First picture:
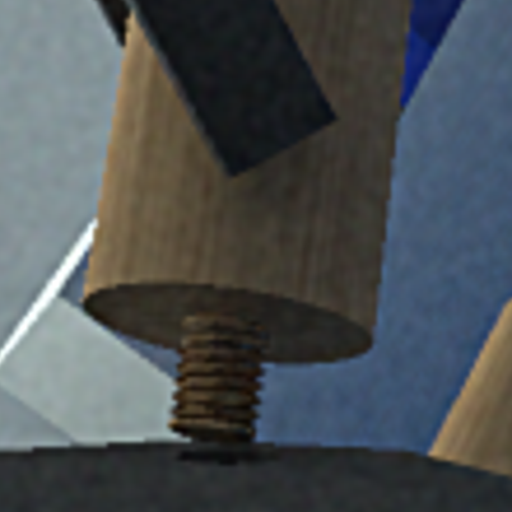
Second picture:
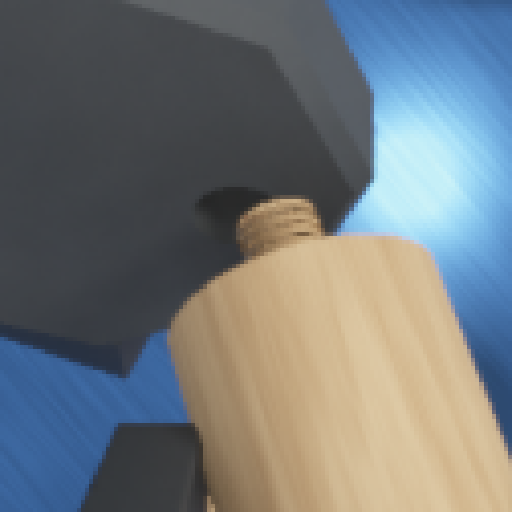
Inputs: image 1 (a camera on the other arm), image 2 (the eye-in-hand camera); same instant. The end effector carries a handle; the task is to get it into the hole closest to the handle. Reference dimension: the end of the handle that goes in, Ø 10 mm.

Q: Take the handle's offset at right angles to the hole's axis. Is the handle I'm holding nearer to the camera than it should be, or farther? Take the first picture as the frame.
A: It's farther than it should be.
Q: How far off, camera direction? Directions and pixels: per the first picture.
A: 4 mm too far from the camera.
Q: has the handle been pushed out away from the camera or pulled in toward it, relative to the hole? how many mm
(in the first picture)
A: pushed out away from the camera, 4 mm
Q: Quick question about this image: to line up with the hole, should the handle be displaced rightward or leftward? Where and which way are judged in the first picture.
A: It should be displaced rightward.
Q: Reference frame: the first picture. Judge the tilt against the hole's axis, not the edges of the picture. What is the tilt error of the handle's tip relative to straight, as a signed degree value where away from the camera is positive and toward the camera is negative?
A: -18°
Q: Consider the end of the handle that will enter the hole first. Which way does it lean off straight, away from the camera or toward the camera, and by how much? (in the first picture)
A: Toward the camera, 18°
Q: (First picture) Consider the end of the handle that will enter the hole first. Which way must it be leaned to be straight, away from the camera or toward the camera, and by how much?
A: Away from the camera, 18°
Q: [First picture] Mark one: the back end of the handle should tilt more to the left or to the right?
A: left
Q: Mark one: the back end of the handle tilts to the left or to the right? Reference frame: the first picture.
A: right
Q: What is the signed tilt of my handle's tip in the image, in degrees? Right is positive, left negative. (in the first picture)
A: -8°
